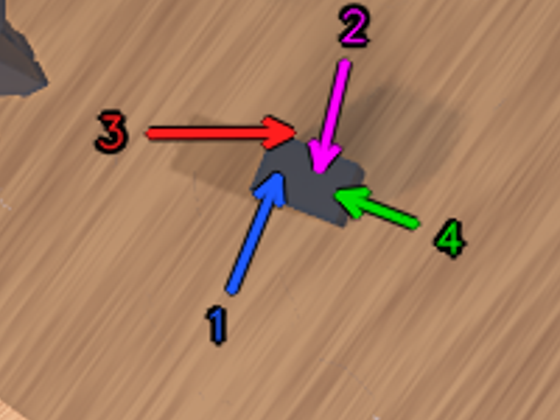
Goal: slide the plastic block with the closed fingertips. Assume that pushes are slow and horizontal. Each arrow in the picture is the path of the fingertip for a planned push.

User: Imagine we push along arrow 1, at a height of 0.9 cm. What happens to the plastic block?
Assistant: It slides, and turns clockwise by about 40° (seen from above).
